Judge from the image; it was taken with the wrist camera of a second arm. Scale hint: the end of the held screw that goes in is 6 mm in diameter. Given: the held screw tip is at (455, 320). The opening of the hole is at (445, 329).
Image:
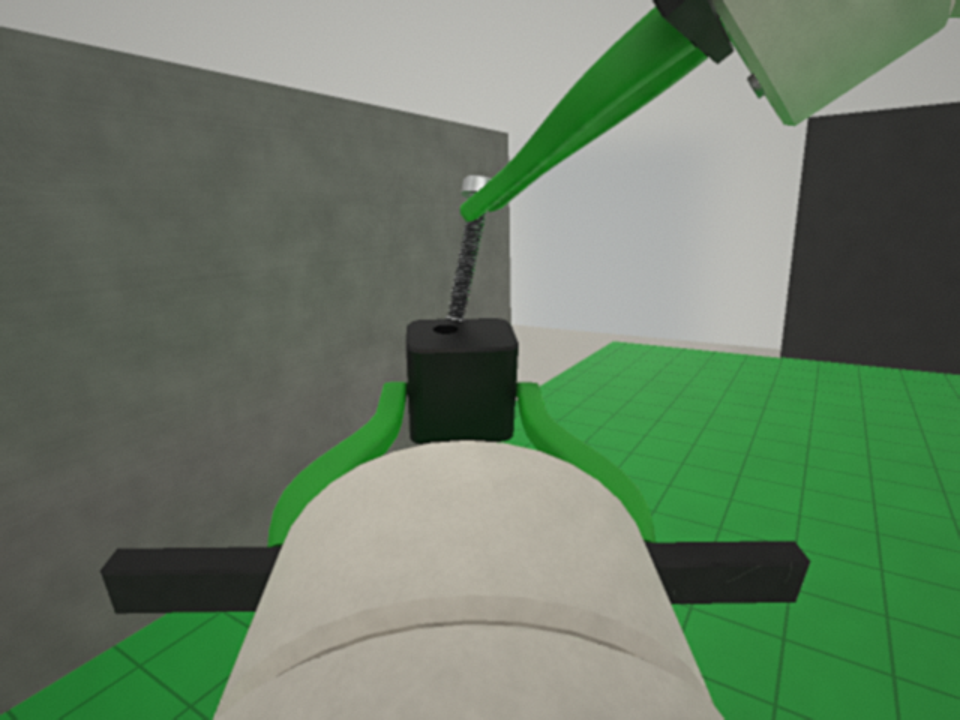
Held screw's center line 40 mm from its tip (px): (482, 186)
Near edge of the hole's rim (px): (445, 334)
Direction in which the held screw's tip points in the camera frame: [-0.20, 0.98, 0.01]
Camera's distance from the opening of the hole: 15.8 cm
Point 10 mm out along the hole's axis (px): (445, 296)
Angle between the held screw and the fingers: 55 degrees
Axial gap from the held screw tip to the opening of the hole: 1.4 mm
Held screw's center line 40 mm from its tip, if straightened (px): (455, 177)
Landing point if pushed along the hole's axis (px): (455, 324)

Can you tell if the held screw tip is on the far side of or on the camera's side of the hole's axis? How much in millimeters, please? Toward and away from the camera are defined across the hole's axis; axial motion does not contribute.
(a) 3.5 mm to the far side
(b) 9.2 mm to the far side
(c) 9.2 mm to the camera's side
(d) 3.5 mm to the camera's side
a

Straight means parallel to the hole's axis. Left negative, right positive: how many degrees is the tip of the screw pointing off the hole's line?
-11°

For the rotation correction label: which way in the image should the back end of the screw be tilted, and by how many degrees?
Left, 11°

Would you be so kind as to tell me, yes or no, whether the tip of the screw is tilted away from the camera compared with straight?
No

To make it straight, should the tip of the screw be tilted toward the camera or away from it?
The tip should be tilted 25° away from the camera.

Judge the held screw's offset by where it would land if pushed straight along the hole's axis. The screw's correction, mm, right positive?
-2.8 mm

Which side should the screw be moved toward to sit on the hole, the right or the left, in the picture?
left
